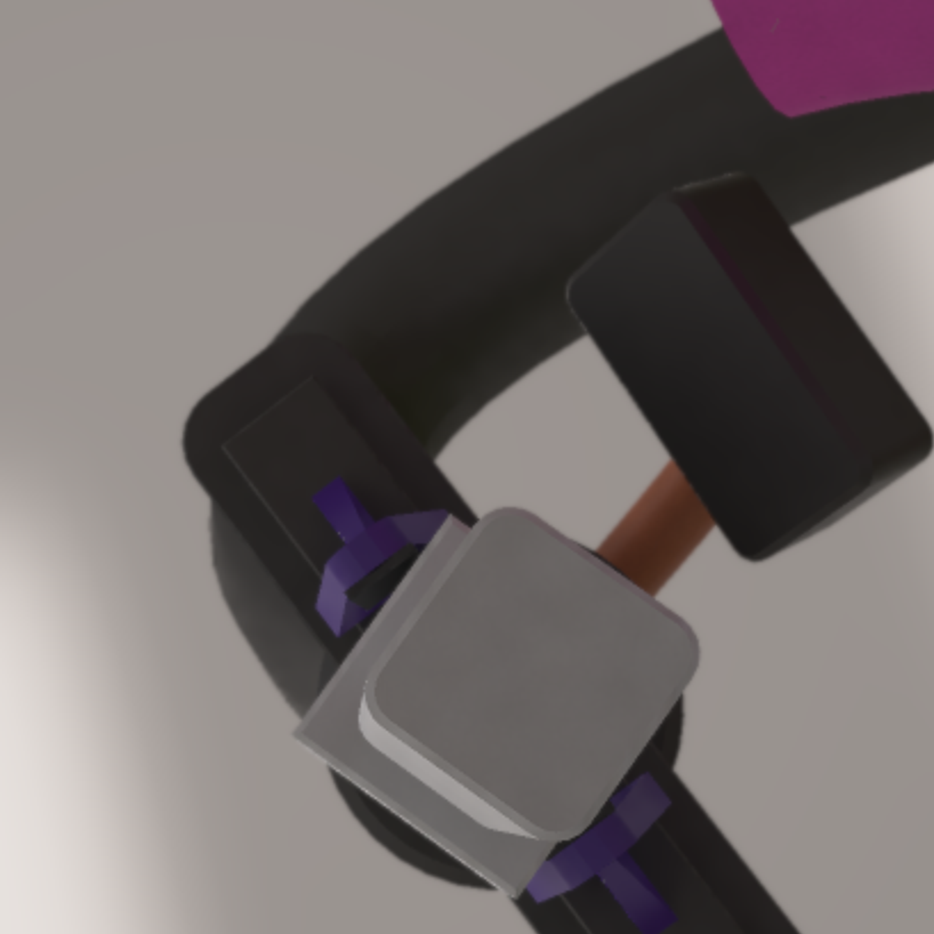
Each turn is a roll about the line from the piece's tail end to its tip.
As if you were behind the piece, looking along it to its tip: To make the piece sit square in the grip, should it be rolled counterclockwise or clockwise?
Counterclockwise
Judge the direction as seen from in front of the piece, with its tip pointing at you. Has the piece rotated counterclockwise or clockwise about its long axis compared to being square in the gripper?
Counterclockwise
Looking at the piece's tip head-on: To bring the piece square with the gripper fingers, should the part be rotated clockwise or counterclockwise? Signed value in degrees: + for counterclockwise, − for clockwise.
-17
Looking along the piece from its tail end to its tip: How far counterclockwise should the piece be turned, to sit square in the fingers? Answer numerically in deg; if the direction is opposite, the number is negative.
17
